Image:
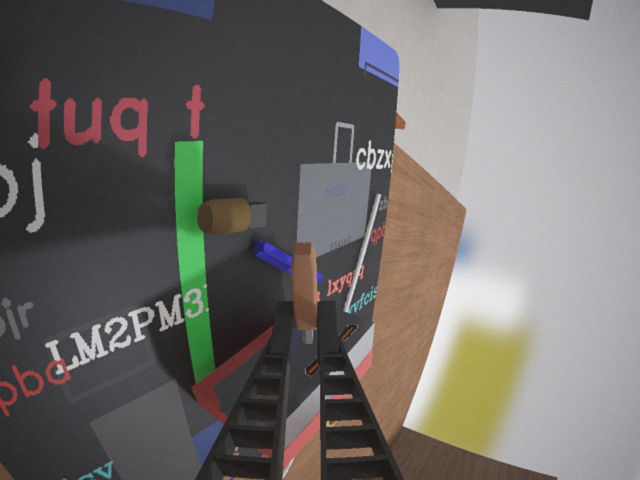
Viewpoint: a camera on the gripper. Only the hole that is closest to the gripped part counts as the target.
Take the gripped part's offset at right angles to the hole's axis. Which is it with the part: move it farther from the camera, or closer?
Move it farther from the camera, 4.8 mm.
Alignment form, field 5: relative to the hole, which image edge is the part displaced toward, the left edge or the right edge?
Left edge
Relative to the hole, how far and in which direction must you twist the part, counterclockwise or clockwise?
Twist it 35° clockwise.
